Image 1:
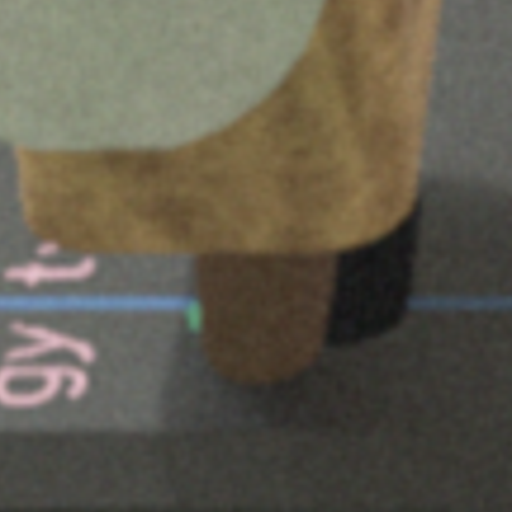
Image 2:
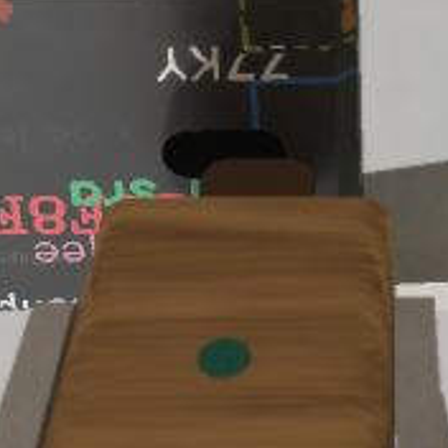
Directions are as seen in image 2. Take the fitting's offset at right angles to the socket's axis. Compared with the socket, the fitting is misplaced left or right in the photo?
Right
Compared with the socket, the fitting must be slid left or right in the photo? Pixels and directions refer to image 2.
Left
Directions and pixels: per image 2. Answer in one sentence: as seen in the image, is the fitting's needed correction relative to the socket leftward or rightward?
Its needed correction is leftward.
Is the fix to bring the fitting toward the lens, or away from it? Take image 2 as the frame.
Toward the lens, 1.9 mm.
